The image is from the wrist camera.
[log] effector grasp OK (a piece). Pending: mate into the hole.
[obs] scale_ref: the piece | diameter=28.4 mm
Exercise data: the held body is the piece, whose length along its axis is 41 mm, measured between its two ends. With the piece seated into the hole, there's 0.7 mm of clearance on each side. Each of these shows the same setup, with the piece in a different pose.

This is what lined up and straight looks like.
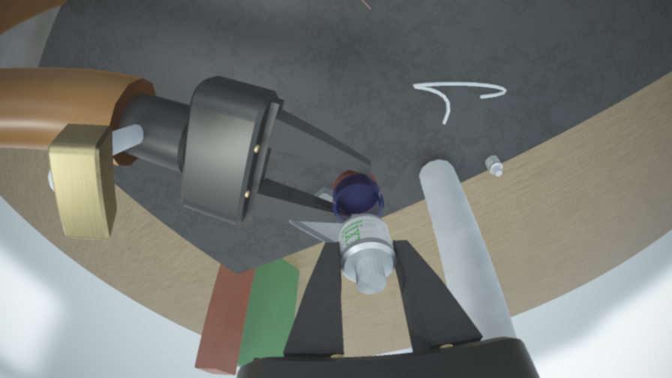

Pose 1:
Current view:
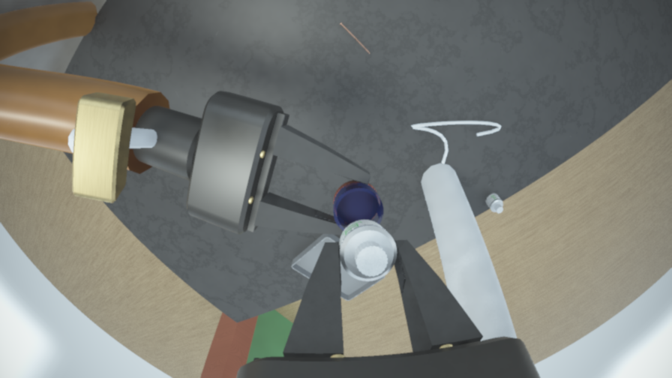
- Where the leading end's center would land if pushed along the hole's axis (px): [359, 223]

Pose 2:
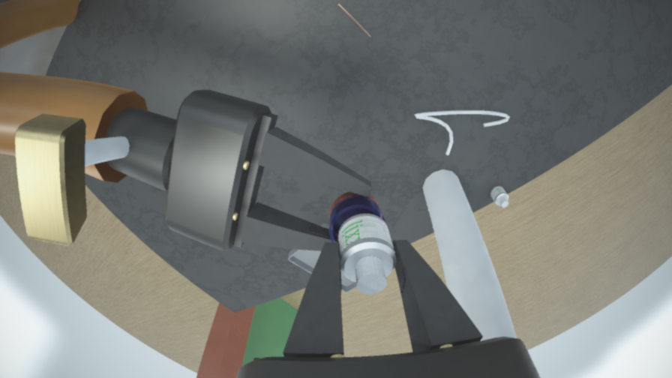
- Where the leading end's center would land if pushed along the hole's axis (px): [362, 229]

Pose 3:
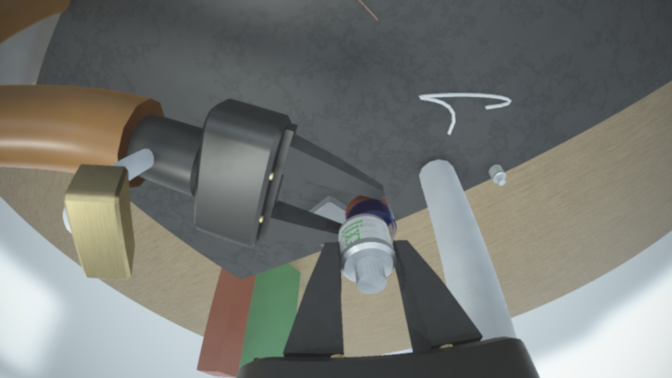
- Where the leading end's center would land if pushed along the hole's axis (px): [359, 211]

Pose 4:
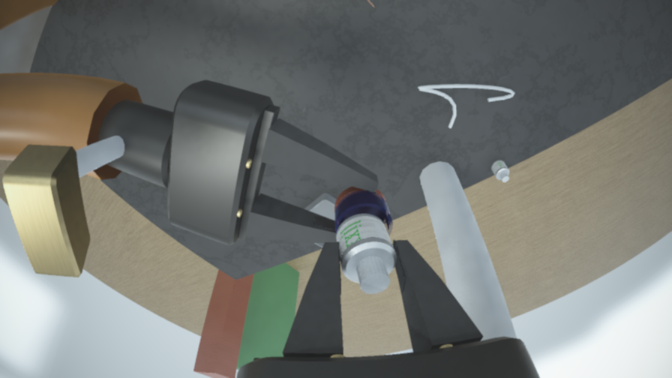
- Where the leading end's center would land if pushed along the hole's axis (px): [359, 228]

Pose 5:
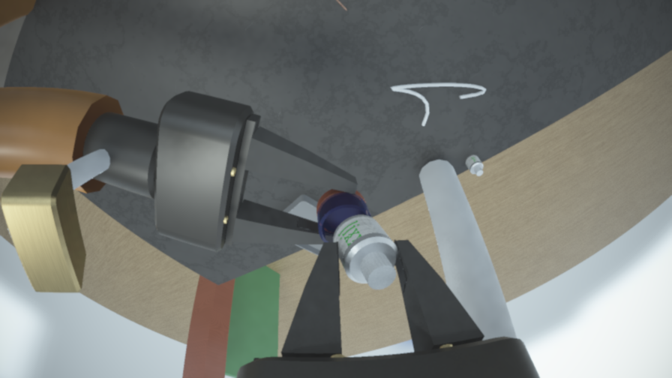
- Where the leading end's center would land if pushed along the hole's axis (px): [352, 223]

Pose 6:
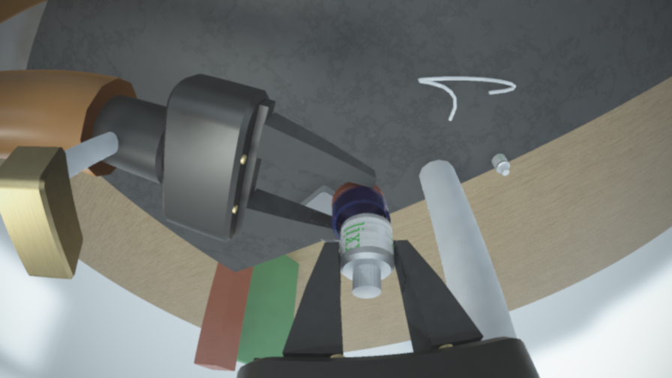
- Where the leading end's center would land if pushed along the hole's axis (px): [365, 224]

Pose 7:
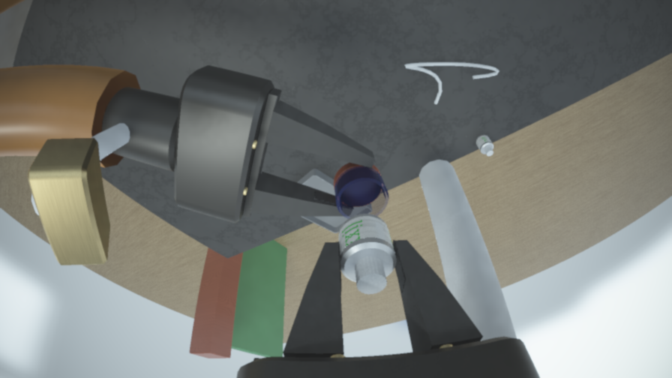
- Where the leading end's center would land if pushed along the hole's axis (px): [356, 206]
